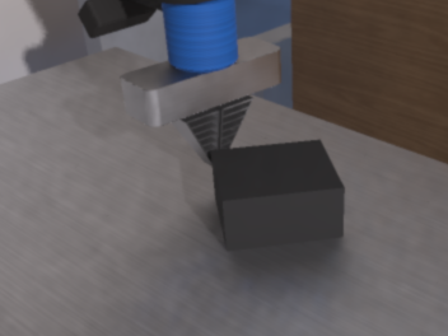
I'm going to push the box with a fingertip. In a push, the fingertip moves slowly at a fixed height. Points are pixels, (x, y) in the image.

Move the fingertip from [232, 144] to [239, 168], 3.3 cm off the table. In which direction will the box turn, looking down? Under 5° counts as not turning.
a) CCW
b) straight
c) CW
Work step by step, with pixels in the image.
In the image, it goes mostly down.
The center of mass is at [275, 192]. Projected to the push's height, it's at [275, 180].
The push's line passes left of the center of mass.
Pushing down, left of the center of mass, turns it counterclockwise.
Answer: a
